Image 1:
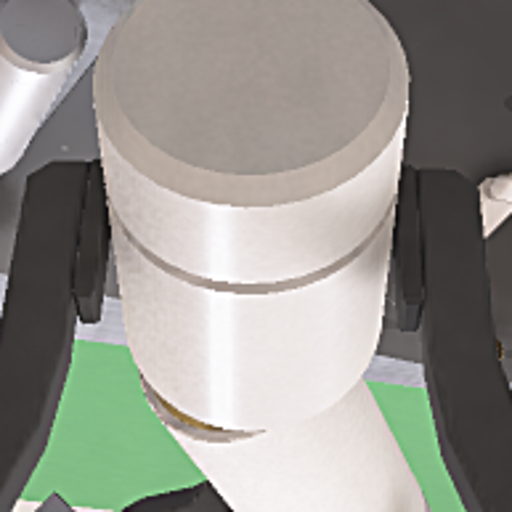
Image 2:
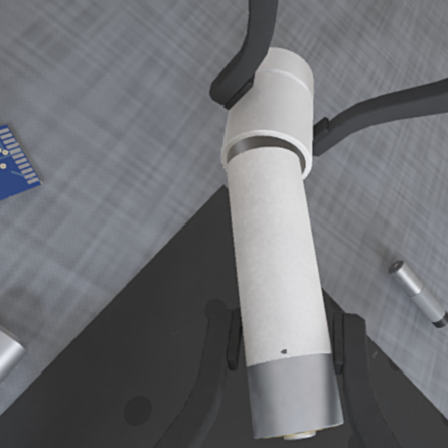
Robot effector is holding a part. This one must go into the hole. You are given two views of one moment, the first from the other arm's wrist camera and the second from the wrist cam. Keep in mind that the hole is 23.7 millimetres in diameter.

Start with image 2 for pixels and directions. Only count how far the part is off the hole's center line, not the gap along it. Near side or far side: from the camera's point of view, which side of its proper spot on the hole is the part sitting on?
Near side

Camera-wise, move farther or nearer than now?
Farther

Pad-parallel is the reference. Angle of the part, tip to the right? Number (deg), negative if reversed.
-11

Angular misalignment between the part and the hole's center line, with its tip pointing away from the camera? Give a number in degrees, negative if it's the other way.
-11

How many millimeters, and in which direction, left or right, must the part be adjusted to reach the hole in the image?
1 mm, right

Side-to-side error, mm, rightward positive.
-1 mm

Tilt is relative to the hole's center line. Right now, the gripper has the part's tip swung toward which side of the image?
Left
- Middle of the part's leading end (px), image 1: [231, 339]
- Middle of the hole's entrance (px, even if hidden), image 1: [253, 305]
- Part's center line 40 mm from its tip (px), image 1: [323, 482]
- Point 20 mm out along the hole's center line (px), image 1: [253, 398]
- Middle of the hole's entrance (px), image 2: [266, 163]
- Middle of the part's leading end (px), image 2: [263, 165]
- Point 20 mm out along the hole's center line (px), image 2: [260, 219]
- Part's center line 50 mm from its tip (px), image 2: [287, 342]
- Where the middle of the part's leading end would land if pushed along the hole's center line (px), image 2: [264, 156]
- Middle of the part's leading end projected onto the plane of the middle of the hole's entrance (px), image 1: [230, 322]
